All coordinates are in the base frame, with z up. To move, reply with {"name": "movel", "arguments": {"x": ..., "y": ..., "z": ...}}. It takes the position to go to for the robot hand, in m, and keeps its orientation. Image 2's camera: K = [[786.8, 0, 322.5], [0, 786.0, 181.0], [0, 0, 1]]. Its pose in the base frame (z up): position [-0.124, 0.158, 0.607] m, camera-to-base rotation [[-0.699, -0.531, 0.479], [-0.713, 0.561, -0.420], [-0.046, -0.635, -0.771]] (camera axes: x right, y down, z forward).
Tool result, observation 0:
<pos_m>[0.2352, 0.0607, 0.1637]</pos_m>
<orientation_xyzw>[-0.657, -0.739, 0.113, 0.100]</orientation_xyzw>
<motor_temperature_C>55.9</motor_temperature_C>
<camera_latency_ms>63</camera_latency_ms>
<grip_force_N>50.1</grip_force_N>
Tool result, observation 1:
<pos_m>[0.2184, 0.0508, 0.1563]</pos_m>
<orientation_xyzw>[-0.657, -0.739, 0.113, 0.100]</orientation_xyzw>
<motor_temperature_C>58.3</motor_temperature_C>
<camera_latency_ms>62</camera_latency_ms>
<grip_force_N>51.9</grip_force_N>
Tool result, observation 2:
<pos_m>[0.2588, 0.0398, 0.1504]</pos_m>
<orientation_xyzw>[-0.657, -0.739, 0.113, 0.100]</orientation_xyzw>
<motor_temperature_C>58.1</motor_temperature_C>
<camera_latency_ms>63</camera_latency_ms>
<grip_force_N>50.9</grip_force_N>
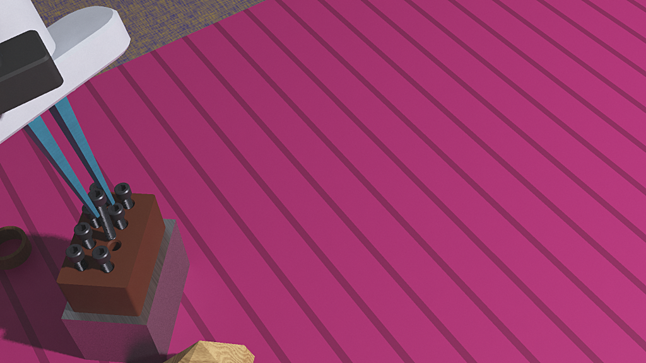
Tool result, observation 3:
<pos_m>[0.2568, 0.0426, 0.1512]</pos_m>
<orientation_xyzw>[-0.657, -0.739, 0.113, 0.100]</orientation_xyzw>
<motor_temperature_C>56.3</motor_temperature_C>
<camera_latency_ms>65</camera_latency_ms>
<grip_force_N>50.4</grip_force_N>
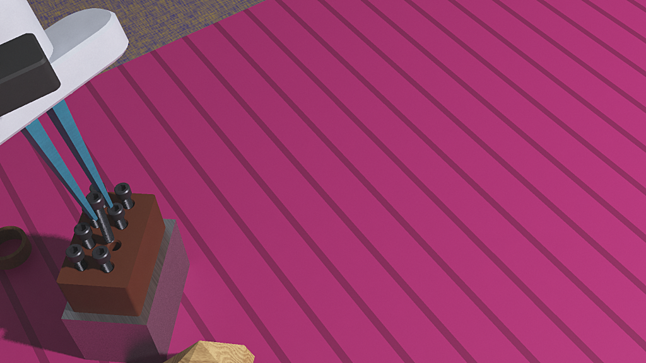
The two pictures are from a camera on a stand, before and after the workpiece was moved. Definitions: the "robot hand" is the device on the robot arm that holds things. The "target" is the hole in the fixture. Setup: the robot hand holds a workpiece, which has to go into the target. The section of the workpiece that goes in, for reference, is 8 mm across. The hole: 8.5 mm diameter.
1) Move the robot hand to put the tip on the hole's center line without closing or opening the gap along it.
{"name": "movel", "arguments": {"x": 0.2529, "y": 0.0422, "z": 0.1512}}
